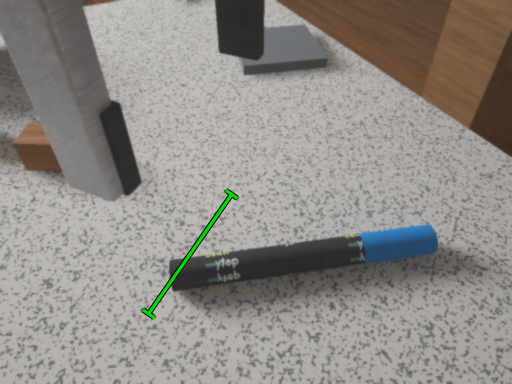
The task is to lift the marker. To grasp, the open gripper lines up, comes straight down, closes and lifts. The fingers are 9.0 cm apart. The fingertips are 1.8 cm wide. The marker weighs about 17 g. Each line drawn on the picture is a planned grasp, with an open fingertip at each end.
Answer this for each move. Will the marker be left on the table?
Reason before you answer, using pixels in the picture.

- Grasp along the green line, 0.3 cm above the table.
Open fingertips: [148, 313] and [231, 194]
Way in: clear.
The fingers overlap it by 1.3 cm from their tips.
Width at the pads: 2.2 cm
Once gripped, the pads press on it head-on.
Weight: about 17 g
Center of mass: [306, 256], 6.7 cm horizontally from the middle of where it's gripped
The pads can hold that.
Answer: No.
